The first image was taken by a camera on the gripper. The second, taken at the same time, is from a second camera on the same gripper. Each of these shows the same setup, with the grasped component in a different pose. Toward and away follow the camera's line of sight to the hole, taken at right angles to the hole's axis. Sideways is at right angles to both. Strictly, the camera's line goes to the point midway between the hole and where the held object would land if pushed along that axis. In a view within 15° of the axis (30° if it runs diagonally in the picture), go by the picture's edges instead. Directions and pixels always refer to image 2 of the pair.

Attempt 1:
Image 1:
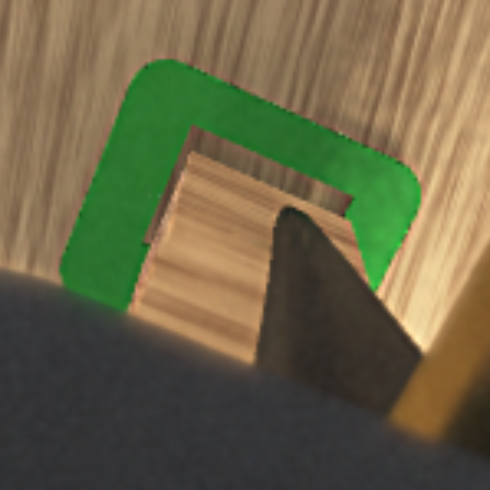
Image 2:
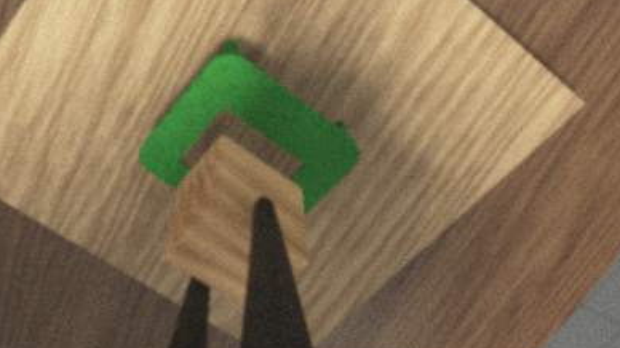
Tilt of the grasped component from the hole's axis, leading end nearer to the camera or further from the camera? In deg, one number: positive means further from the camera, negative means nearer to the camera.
0
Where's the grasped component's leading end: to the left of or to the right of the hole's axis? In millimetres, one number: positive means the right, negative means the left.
0.0
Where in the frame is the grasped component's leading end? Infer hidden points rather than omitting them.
[240, 185]
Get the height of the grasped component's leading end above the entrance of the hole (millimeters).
13.4

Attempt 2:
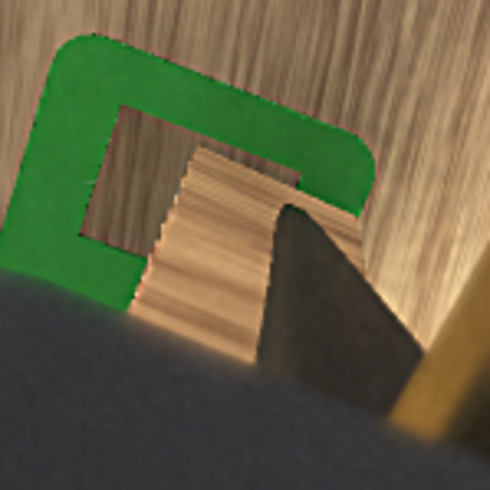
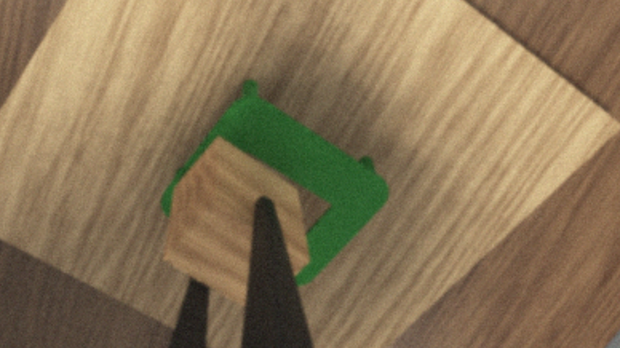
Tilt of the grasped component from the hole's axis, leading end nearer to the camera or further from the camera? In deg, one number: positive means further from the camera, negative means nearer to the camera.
+1
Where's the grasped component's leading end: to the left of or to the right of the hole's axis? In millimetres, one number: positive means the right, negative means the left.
-9.8
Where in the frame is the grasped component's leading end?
[236, 187]
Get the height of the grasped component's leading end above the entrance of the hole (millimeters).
0.9

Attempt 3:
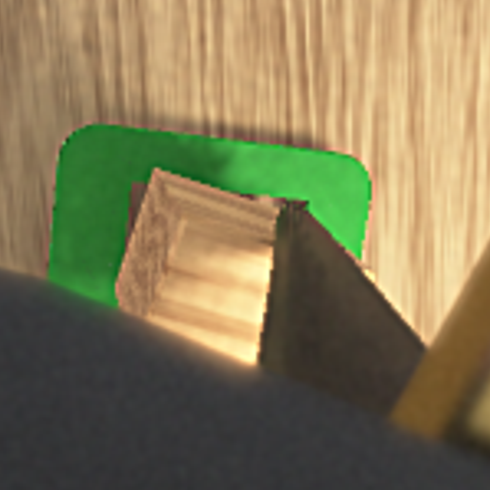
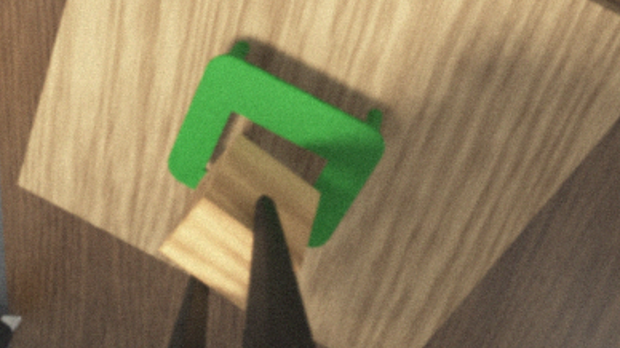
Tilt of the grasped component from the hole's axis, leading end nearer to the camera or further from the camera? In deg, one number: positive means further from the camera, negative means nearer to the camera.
+2
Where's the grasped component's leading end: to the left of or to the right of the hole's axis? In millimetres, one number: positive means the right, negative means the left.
+1.5
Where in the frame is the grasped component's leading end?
[259, 185]
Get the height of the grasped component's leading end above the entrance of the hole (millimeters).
7.0
